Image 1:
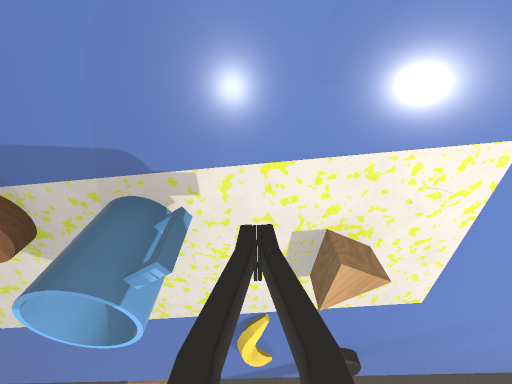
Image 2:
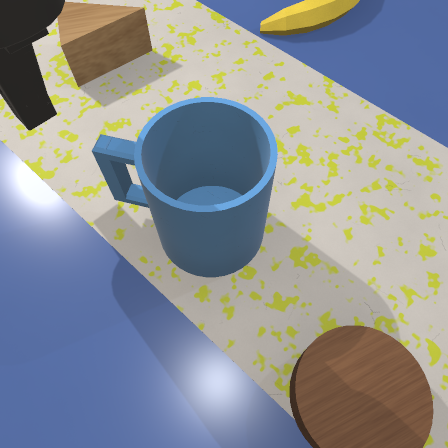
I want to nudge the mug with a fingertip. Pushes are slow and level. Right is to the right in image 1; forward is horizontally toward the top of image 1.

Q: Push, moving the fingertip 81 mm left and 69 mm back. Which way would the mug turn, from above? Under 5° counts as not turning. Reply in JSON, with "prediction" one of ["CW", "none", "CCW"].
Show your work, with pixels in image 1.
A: The push goes from (256, 236) to (150, 301).
In image 1, it goes mostly left.
The center of mass is at (128, 255). Projected to the push's height, it's at (112, 282).
The push's line passes below the center of mass.
Pushing left, below the center of mass, turns it clockwise.
Answer: {"prediction": "CW"}

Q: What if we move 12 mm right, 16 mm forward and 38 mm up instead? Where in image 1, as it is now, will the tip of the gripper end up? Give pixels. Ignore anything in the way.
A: (288, 279)

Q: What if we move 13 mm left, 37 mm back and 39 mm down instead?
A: (241, 234)

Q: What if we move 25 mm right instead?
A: (298, 236)

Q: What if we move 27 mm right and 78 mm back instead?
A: (290, 306)
